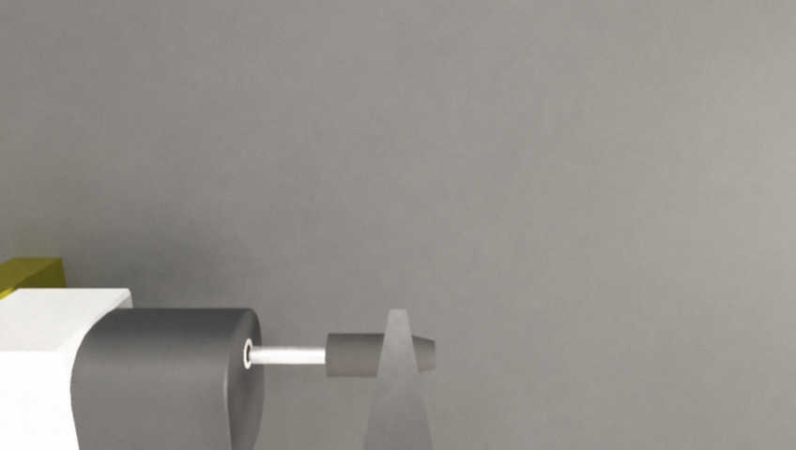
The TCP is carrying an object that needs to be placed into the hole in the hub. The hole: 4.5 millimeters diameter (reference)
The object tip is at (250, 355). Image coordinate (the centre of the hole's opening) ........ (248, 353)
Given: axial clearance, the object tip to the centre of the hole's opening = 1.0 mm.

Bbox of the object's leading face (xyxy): [249, 348, 252, 361]
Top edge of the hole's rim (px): (248, 343)
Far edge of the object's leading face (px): (252, 355)
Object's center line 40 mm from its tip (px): (423, 355)
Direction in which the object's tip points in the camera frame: [-1.00, 0.00, 0.00]
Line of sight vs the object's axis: 76 degrees
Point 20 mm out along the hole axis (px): (333, 353)
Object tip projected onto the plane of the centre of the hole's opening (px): (246, 355)
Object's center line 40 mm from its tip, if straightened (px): (423, 355)
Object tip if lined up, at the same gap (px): (252, 353)
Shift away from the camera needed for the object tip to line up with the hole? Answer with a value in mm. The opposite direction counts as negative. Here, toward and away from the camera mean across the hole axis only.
+1.5
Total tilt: 0 degrees
